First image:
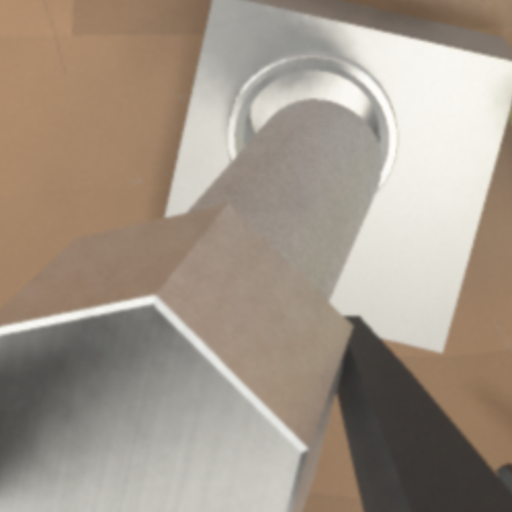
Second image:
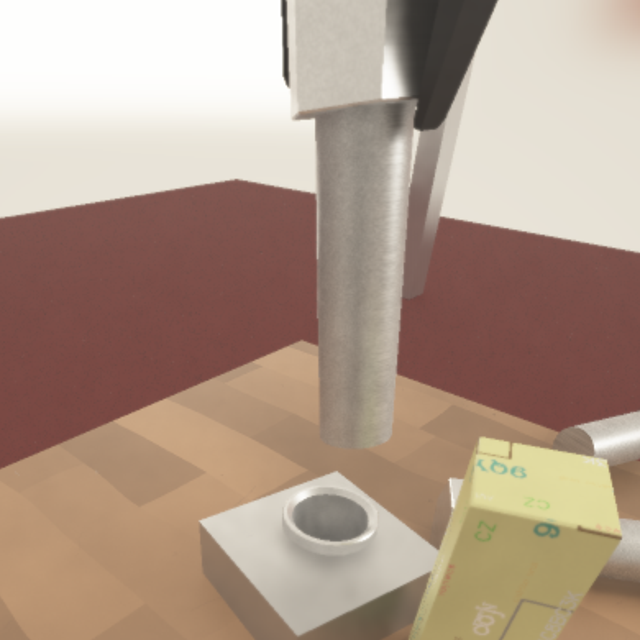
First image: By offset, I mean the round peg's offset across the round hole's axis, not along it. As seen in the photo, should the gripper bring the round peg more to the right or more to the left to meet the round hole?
It should bring it more to the left.
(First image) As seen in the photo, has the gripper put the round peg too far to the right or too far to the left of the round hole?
It has put it too far to the right.
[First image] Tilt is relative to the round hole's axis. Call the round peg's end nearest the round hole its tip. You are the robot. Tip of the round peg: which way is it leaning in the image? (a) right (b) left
a
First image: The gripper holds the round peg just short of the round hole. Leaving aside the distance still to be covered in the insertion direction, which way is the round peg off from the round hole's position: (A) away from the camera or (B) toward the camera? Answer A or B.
B
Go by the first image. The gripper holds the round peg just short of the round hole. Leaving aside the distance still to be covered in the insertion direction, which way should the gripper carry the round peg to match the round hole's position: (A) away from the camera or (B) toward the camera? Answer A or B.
A
